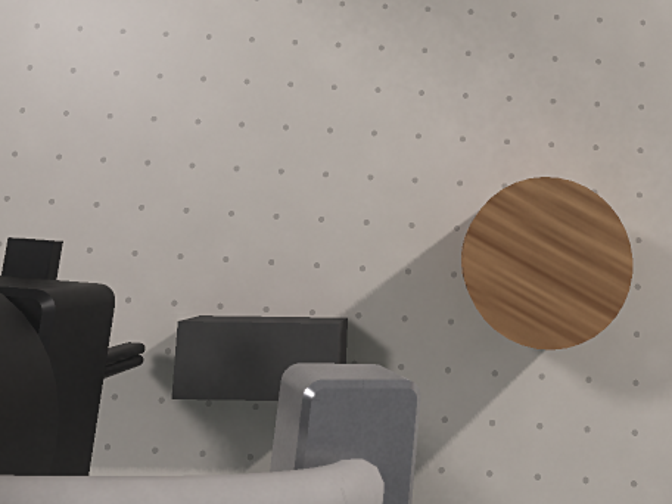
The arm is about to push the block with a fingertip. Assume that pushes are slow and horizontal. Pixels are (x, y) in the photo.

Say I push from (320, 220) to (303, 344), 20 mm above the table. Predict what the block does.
It slides, and turns clockwise by about 15° (seen from above).
